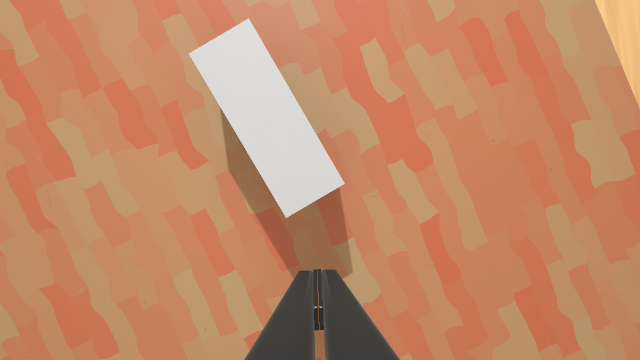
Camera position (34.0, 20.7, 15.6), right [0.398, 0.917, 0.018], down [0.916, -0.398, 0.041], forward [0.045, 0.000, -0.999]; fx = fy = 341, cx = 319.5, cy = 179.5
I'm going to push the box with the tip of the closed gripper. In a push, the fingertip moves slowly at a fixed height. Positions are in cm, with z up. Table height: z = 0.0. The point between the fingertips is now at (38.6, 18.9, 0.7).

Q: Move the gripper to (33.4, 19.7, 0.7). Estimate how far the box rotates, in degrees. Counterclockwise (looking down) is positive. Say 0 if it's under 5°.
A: 0

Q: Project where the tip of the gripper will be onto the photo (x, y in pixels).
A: (286, 164)

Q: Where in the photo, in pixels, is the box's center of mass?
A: (273, 125)

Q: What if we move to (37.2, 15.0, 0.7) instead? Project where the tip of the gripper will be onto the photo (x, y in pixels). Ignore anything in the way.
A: (224, 285)

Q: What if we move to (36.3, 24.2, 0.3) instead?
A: (404, 183)

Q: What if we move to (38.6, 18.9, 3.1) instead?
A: (318, 300)

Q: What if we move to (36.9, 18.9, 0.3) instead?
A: (302, 242)
